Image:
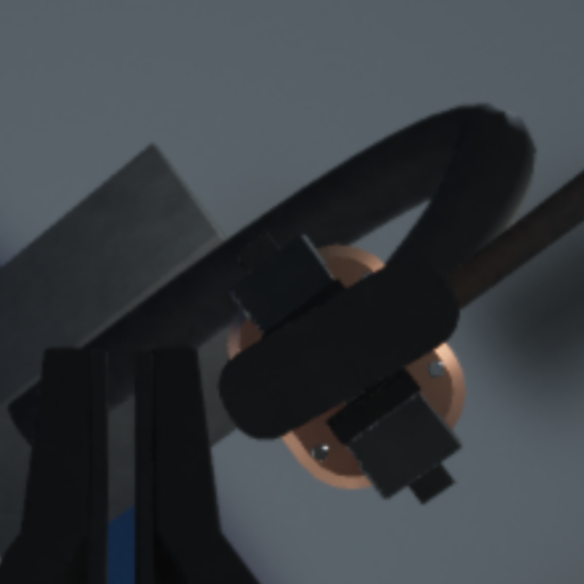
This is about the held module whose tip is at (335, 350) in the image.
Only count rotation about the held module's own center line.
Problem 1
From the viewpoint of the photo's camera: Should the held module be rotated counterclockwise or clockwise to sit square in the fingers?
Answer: counterclockwise

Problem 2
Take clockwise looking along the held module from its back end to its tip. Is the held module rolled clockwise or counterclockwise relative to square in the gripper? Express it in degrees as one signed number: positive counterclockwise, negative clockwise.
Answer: 6
